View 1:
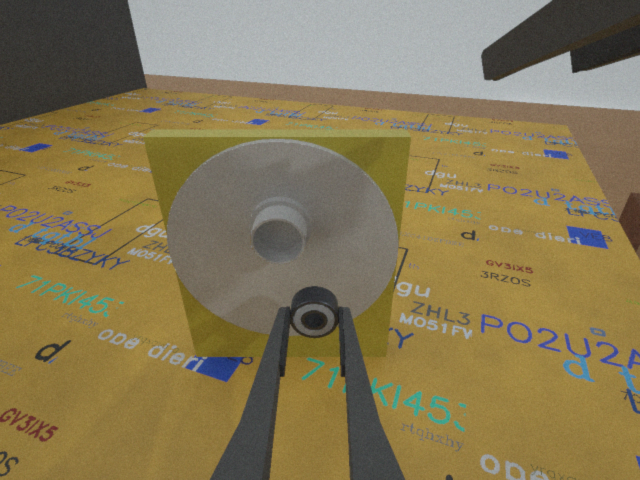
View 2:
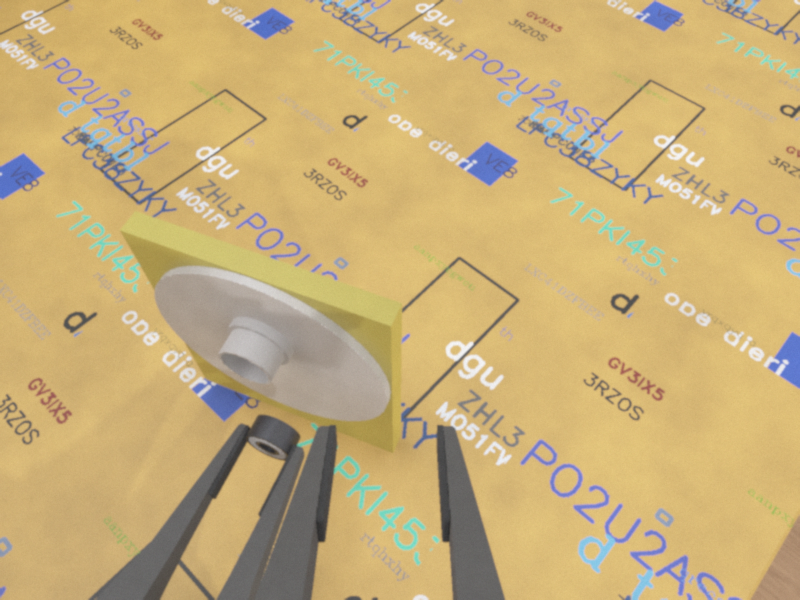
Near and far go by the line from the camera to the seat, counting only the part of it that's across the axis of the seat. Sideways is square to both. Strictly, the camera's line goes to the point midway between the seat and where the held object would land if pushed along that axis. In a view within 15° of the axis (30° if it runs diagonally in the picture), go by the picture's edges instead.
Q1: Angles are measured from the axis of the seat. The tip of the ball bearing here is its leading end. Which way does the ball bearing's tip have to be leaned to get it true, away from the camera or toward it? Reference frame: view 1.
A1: Toward
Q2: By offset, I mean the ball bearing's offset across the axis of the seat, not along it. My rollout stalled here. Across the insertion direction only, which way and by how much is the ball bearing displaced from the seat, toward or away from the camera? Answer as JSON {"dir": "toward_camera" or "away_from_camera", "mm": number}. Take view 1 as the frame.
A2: {"dir": "away_from_camera", "mm": 23.9}
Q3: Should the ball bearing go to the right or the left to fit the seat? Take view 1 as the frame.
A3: It should go to the left.
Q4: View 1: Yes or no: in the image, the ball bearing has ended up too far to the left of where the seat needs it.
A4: No
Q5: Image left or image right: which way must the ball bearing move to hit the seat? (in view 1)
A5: Image left
